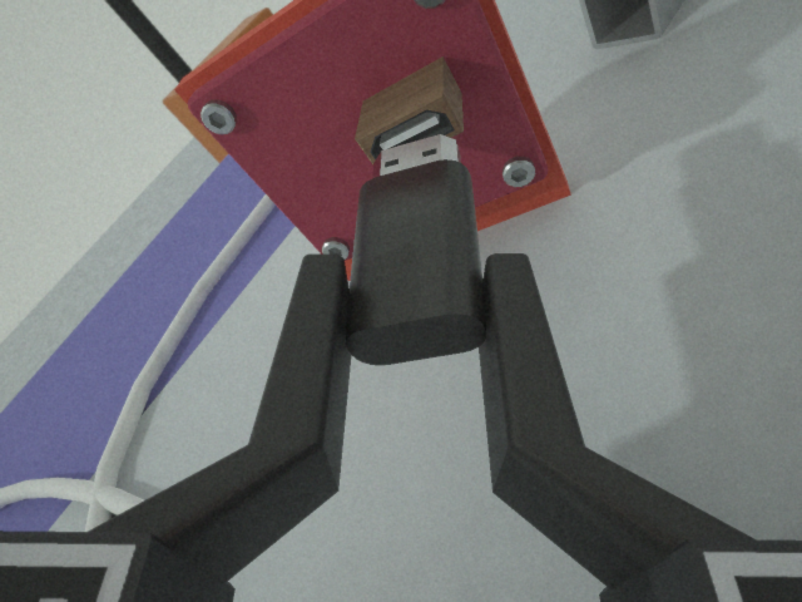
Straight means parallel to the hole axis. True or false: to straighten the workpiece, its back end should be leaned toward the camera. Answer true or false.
true

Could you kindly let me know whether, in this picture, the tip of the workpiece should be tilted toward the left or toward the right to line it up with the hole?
The tip should be tilted toward the right.

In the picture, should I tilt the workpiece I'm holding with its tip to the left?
No

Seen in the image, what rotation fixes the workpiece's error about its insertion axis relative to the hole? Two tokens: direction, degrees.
anticlockwise 12

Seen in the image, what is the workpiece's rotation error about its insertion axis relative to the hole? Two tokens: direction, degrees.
clockwise 12

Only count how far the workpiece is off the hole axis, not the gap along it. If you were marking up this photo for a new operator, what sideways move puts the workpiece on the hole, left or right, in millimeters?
Left, 1.3 mm

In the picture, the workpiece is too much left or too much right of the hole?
Too much right

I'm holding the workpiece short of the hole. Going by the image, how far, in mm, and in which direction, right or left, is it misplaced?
1.3 mm, right

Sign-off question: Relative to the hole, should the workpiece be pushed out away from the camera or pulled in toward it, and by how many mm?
Out away from the camera, 1.0 mm

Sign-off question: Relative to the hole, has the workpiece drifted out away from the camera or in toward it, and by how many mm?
In toward the camera, 1.0 mm
